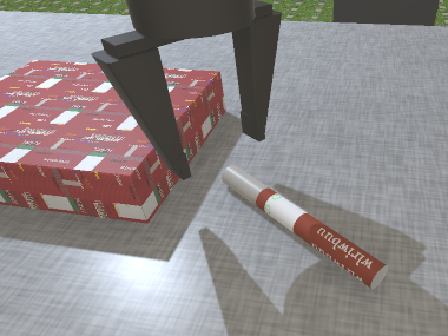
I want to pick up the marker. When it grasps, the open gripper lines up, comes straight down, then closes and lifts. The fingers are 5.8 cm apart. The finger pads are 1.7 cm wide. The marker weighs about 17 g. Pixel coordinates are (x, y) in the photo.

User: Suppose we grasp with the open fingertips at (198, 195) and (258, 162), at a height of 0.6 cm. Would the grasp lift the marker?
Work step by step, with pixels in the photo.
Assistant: Way in: clear.
The fingers overlap it by 1.0 cm from their tips.
Width at the pads: 1.5 cm
Once gripped, the pads press on it head-on.
Weight: about 17 g
Center of mass: (293, 218), 6.6 cm horizontally from the middle of where it's gripped
The pads can hold that.
Answer: Yes.
